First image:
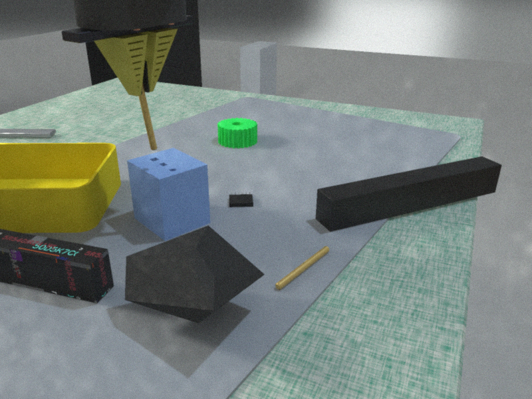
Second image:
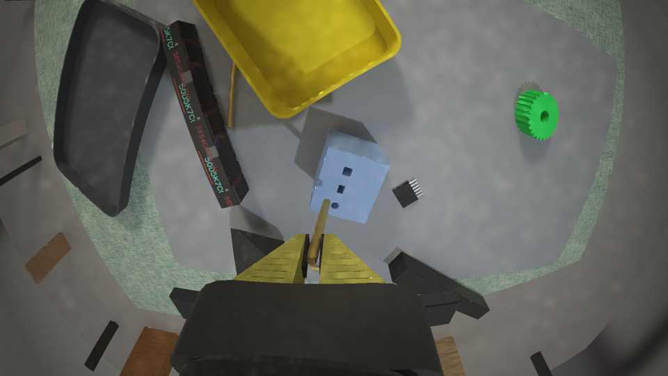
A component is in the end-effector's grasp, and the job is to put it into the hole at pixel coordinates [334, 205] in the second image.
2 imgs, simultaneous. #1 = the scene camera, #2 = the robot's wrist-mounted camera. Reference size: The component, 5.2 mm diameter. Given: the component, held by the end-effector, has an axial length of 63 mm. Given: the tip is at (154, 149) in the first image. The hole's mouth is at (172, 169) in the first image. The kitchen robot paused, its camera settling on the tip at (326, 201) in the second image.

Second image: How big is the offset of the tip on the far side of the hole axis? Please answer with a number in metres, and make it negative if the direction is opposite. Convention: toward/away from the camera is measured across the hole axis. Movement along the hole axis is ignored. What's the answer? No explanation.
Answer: -0.0123

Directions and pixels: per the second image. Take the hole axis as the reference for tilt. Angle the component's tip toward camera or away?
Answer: toward

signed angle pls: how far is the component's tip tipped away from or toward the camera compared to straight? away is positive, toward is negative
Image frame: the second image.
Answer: +4°

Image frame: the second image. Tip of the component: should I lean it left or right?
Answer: Left.
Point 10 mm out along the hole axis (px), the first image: (171, 157)
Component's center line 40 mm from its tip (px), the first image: (142, 99)
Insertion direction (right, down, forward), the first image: [0.00, 0.89, 0.45]
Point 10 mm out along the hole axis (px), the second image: (334, 213)
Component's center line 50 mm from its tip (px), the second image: (315, 244)
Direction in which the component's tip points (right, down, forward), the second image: [0.08, -0.36, 0.93]
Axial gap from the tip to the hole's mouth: 0.0162 m
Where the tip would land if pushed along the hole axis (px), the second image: (327, 190)
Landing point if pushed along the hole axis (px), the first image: (156, 168)

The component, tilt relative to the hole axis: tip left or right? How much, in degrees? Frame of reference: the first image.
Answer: Right, 6 deg
